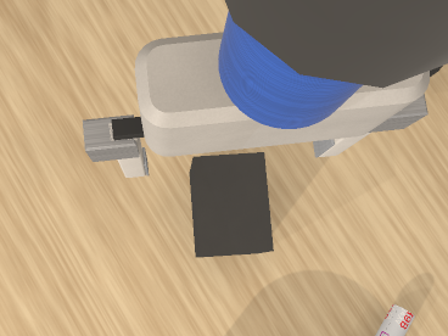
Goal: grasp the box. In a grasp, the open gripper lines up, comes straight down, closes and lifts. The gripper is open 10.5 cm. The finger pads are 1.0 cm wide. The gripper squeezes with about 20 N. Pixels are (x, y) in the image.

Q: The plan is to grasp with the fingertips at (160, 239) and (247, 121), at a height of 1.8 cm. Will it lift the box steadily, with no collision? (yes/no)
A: no
